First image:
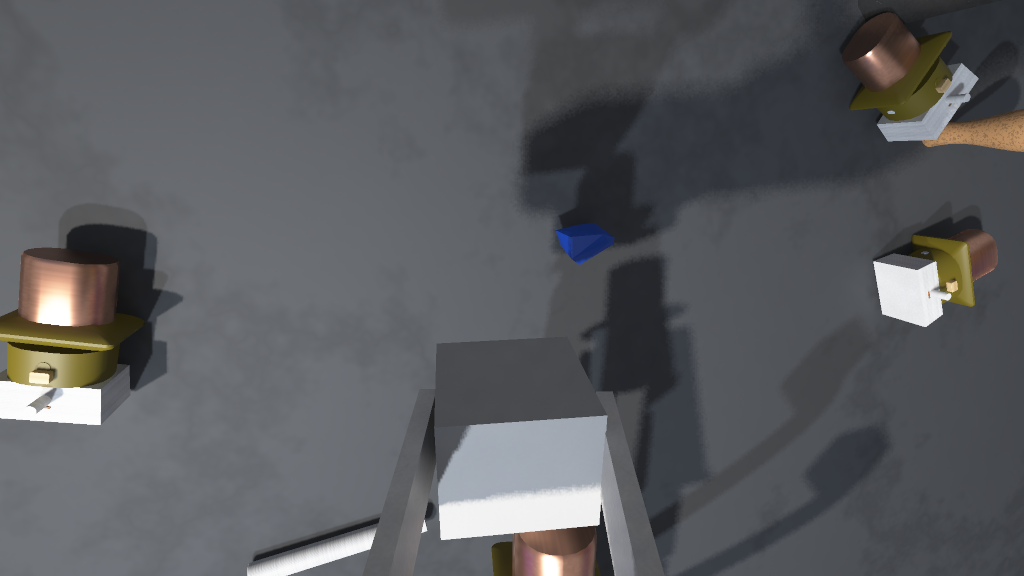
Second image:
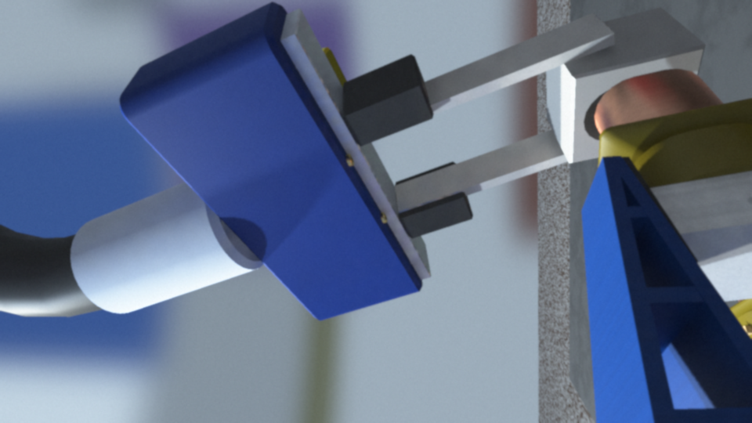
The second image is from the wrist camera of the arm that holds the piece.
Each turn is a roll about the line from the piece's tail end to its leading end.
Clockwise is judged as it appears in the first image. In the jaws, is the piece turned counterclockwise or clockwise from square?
clockwise
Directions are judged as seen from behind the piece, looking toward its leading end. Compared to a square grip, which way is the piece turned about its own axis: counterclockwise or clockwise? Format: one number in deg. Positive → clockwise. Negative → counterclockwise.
-15
